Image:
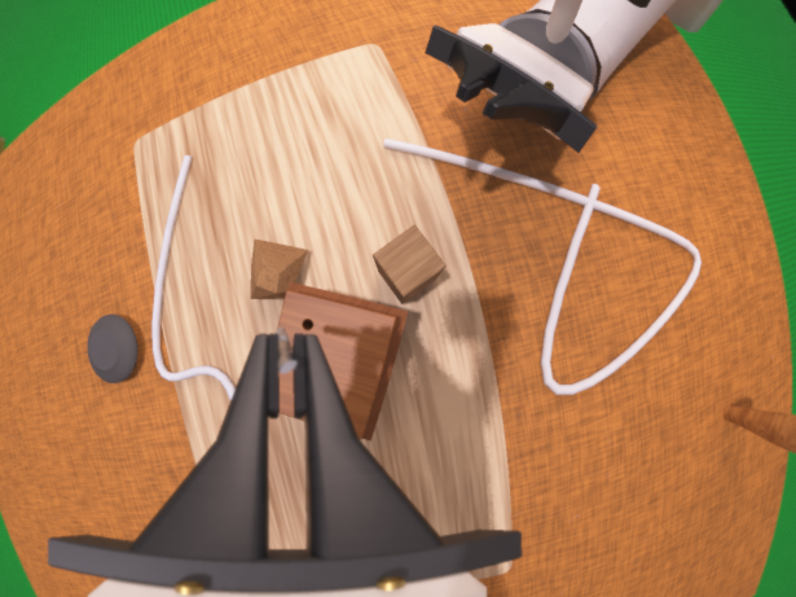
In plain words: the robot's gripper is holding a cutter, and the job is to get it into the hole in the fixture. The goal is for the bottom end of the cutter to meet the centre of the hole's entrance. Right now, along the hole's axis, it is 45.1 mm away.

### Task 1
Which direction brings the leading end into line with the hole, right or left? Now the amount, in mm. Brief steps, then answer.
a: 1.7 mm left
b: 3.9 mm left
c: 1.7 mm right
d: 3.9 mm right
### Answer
Leading end at [280, 332], hole at [307, 324]
Gap along the axis ≈ 45.1 mm
Pushed straight in, it lands at [311, 331]
Its miss has a component of 3.8 px right
Scale that way ≈ 2.18 px/mm
Offset = 3.8 / 2.18 = 1.7 mm
=> a

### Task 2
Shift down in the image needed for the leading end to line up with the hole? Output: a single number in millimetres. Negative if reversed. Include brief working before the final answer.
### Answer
Leading end at [280, 332], hole at [307, 324]
Gap along the axis ≈ 45.1 mm
Pushed straight in, it lands at [311, 331]
Its miss has a component of 6.6 px down in the image
Scale that way ≈ 2.24 px/mm
Offset = 6.6 / 2.24 = 2.9 mm
=> -2.9

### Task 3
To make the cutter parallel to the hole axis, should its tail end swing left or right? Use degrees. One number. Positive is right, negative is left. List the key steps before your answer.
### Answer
Leading end at [280, 332]
50 mm back along its center line: [286, 359]
If it were straight, that would be at [208, 335]
The difference has a component of 72.8 px right
At about 4.52 px/mm, that's 72.8 / 4.52 = 16.1 mm
Its tail end leans asin(16.1 / 50) = 19° that way, so its leading end points left
=> -19

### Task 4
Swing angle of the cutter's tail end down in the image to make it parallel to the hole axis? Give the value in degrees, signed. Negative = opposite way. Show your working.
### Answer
Leading end at [280, 332]
50 mm back along its center line: [286, 359]
If it were straight, that would be at [208, 335]
The difference has a component of 23.9 px down in the image
At about 4.89 px/mm, that's 23.9 / 4.89 = 4.9 mm
Its tail end leans asin(4.9 / 50) = 6° that way, so its leading end points up in the image
=> -6
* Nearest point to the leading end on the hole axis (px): [276, 323]
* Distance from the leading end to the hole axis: 3.4 mm
